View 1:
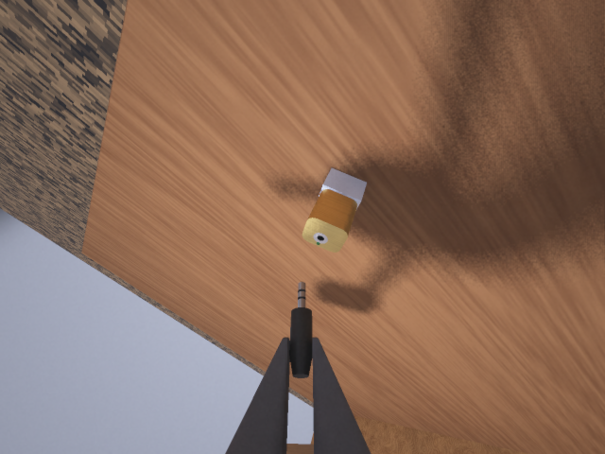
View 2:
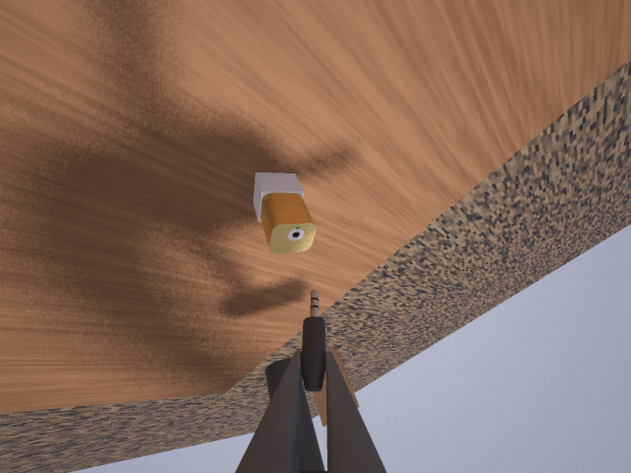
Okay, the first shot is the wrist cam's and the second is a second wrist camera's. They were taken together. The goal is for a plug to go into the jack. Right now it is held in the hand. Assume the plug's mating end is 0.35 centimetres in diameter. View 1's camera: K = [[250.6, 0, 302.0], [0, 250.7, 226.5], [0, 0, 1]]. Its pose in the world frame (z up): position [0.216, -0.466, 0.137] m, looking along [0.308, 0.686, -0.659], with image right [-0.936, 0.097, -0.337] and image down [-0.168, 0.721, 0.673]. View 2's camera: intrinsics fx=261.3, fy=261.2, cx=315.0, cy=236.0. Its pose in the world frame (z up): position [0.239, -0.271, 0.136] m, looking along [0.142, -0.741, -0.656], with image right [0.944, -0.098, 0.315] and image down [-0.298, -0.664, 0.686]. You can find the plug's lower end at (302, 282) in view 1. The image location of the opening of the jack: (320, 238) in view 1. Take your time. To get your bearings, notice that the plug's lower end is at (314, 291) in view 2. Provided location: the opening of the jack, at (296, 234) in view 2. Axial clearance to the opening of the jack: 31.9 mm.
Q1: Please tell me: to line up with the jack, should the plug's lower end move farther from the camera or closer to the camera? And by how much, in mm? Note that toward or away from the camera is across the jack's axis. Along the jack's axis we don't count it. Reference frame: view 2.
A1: Closer, 3.1 mm
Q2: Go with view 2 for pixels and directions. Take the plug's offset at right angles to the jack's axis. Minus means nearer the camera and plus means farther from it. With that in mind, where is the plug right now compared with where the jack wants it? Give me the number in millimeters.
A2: +3.1 mm
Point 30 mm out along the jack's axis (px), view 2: (314, 282)
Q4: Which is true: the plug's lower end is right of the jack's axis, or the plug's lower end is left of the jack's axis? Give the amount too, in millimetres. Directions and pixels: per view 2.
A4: Left, 1.3 mm
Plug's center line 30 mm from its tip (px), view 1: (301, 353)
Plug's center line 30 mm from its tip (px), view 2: (313, 365)
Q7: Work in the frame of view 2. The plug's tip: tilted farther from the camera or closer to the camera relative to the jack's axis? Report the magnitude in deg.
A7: Farther, 4 degrees
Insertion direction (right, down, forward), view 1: [0.34, -0.67, 0.66]
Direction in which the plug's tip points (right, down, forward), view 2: [0.01, -0.72, 0.70]
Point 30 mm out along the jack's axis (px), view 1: (302, 282)
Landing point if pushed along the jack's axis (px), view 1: (322, 234)
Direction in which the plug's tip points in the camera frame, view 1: [0.01, -0.72, 0.70]
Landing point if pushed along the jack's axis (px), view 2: (295, 239)
